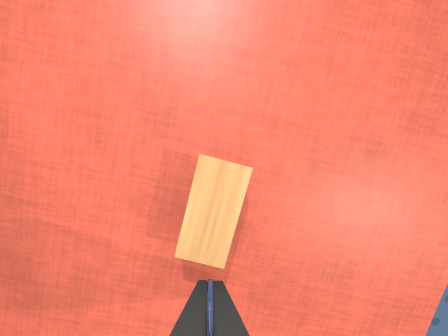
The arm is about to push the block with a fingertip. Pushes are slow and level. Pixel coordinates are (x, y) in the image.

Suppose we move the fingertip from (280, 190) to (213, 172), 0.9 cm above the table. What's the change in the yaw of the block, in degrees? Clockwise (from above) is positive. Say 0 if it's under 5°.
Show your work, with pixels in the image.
In the image, it goes mostly left.
The center of mass is at (212, 209).
The push's line passes above the center of mass.
Pushing left, above the center of mass, turns it counterclockwise.
Answer: -46
